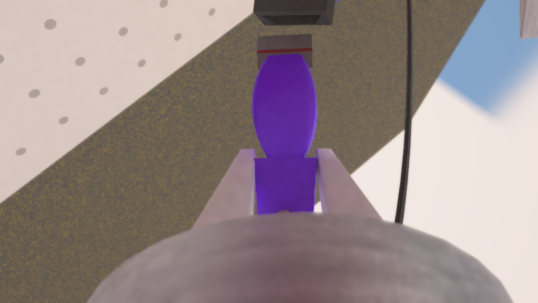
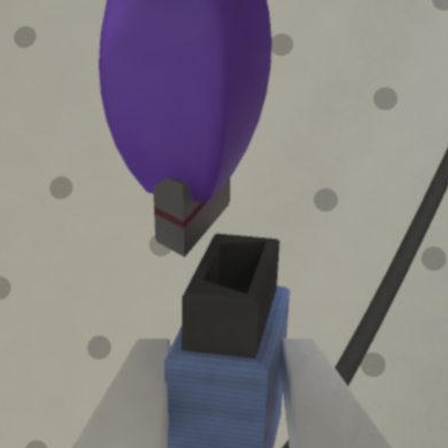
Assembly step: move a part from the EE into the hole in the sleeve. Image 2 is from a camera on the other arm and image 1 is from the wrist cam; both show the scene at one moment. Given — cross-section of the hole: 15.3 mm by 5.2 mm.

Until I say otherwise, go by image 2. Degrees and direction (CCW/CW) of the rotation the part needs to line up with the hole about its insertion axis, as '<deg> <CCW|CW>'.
11 CCW
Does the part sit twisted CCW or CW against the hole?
It sits twisted 11° CW.
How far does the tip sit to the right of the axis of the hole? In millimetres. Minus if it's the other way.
-5.1
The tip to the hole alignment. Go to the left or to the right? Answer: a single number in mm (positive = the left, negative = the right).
-5.1
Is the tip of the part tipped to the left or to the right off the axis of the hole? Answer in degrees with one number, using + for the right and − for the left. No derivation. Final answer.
+1
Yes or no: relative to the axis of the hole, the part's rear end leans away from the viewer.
No
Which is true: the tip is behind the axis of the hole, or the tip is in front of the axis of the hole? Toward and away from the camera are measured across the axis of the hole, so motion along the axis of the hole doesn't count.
Behind
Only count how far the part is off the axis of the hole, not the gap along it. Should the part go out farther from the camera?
No
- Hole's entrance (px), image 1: (292, 19)
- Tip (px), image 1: (285, 38)
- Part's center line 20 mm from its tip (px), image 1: (285, 114)
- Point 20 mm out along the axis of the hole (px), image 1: (283, 100)
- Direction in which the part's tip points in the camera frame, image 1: [0.00, -1.00, 0.10]
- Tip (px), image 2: (190, 227)
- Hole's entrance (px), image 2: (234, 263)
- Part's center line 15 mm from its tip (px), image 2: (188, 99)
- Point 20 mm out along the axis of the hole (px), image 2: (241, 80)
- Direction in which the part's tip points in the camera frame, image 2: [0.01, 0.82, 0.57]
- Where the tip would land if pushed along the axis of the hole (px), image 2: (190, 247)
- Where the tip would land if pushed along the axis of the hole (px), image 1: (286, 28)
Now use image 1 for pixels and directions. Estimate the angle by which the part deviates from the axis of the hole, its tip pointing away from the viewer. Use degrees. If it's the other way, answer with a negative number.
+2
